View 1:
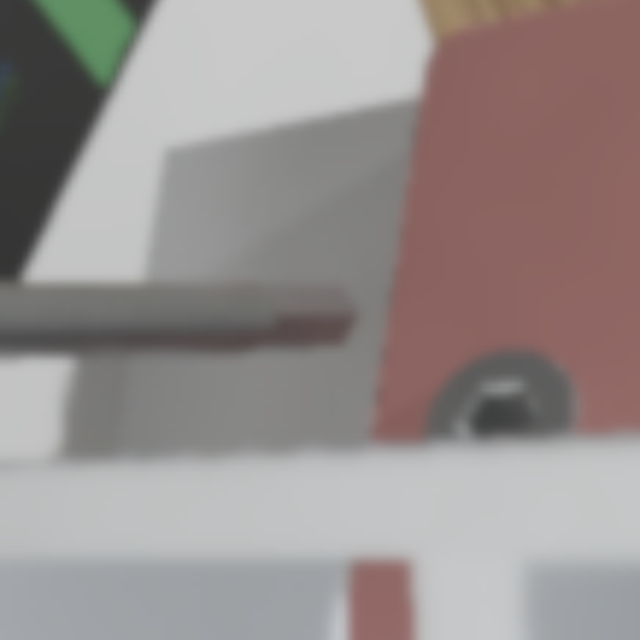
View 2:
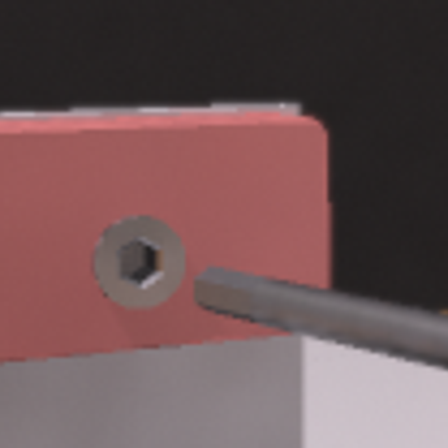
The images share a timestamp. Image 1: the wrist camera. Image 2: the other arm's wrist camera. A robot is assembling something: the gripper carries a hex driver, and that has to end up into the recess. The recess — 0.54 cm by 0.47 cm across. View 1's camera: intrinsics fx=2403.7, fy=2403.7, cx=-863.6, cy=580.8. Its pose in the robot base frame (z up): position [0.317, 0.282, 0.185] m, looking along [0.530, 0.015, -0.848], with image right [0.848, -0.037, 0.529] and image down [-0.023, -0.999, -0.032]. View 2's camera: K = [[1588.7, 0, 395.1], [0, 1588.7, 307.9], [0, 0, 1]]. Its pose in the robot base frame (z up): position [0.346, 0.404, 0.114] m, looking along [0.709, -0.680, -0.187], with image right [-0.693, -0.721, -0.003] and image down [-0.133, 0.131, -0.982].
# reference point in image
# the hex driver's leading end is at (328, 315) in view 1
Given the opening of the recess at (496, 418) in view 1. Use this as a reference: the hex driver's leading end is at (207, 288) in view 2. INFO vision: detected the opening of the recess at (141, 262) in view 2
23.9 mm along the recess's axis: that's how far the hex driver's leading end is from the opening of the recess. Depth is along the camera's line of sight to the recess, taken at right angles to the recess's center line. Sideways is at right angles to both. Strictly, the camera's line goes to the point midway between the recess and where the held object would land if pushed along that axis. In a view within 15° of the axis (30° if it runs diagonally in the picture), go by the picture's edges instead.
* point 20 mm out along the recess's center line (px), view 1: (352, 330)
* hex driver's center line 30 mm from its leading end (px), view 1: (53, 319)
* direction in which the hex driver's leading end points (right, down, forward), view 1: [0.86, -0.06, 0.51]
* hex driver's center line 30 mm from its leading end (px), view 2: (407, 333)
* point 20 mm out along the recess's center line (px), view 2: (193, 288)
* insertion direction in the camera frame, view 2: [-0.43, -0.17, 0.89]
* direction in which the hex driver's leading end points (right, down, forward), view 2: [-0.72, -0.15, 0.68]
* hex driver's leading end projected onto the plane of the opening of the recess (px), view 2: (143, 257)
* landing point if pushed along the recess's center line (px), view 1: (504, 422)
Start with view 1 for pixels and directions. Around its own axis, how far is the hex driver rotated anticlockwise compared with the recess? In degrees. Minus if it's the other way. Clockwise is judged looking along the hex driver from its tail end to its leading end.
-2
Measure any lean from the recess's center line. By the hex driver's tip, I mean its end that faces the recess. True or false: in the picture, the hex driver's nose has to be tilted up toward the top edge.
False
